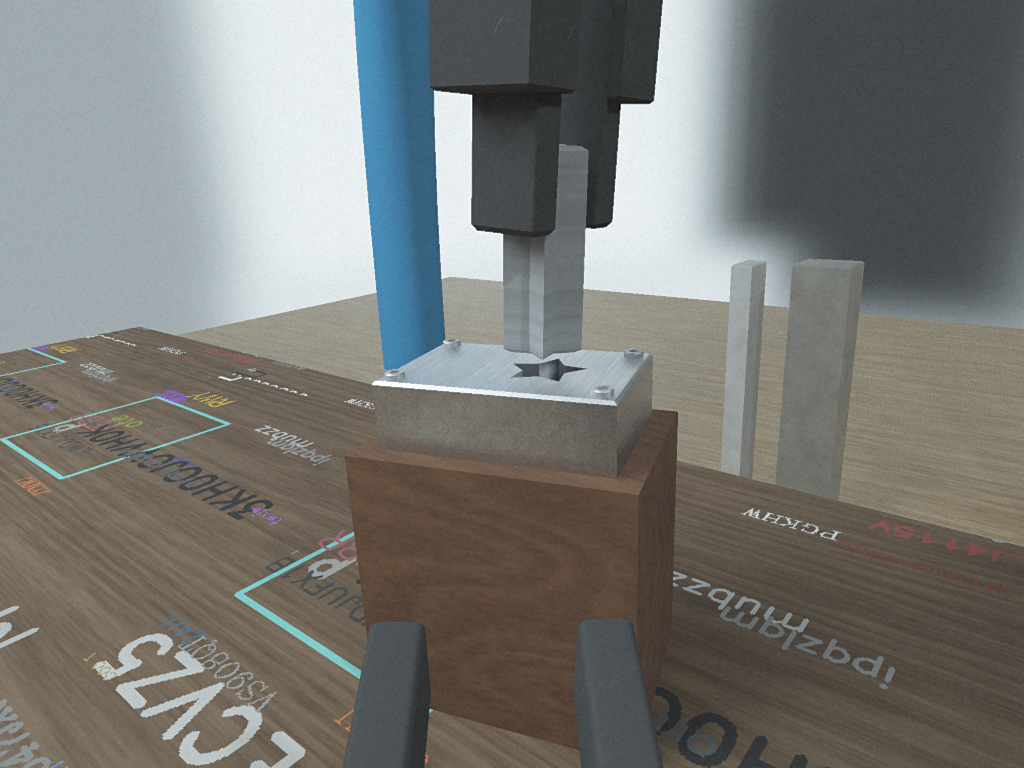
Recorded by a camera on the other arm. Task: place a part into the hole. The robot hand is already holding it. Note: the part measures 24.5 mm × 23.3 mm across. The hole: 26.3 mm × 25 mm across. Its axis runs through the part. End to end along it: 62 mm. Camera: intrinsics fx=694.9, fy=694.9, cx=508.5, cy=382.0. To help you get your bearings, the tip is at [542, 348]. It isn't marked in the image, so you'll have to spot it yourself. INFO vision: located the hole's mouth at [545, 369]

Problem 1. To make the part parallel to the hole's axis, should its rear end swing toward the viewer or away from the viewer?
Away
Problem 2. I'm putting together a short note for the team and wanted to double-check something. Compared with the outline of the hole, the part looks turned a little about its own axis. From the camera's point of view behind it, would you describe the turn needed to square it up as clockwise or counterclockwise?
Counterclockwise
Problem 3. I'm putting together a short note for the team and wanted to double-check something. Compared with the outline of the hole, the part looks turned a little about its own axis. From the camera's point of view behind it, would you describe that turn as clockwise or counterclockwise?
Clockwise
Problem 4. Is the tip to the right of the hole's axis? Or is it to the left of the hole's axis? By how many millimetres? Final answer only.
0.9 mm left
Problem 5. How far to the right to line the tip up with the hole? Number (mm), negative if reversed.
0.9
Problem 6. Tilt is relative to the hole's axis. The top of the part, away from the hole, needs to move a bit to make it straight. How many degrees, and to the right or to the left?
2.5° to the left
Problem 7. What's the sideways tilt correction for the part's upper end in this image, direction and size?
Left, 2.5°
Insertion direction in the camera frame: [0.04, 0.95, 0.30]
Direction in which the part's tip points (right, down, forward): [0.00, 0.93, 0.37]
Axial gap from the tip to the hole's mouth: 6.9 mm
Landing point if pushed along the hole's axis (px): [542, 369]
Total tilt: 4.7 degrees
